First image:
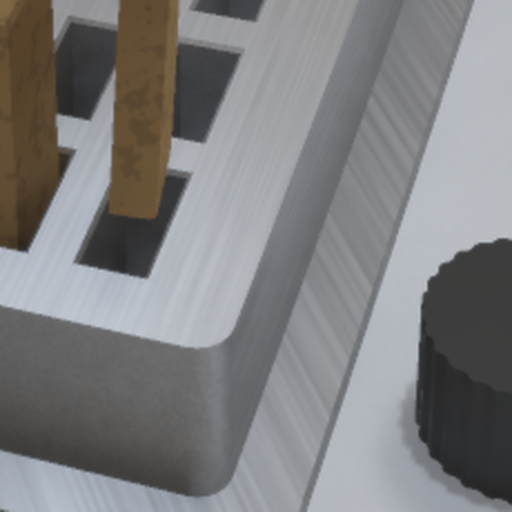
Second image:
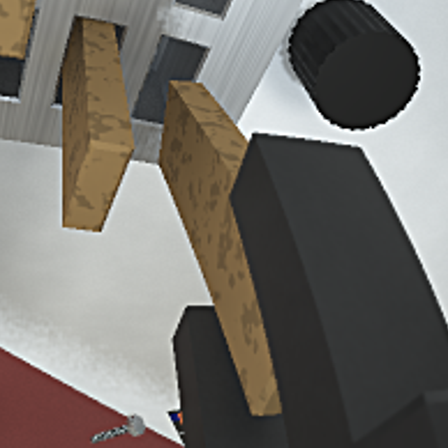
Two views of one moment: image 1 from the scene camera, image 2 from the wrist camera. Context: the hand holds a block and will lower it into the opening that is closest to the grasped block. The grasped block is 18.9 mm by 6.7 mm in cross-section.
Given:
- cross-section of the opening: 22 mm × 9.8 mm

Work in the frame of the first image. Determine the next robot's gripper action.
Swing the block's tail end 4 degrees to the left and 12 degrees toward the viewer, pivoting on its leading end. Turn it 10 degrees clockwise, as seen from its tail end. Move the block 0.4 cm away from the viewer. Then push it straight in.

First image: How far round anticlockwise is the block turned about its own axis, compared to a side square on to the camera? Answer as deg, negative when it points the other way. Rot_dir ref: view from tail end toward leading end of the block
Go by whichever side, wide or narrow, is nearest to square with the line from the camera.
-5
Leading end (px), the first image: (139, 186)
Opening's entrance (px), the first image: (134, 217)
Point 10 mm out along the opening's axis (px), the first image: (133, 165)
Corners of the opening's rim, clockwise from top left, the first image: (123, 162), (187, 175), (144, 275), (78, 261)
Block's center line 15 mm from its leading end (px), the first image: (145, 92)
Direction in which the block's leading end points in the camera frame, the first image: [-0.01, 0.93, 0.36]
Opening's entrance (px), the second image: (168, 85)
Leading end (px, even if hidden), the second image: (178, 122)
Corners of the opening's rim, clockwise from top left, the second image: (163, 37), (207, 49), (172, 128), (131, 119)
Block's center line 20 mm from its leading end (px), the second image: (204, 167)
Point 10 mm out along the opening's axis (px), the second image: (175, 111)
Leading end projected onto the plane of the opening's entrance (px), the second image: (171, 98)
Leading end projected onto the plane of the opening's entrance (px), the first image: (140, 234)

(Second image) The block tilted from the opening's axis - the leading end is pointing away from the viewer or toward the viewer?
Away
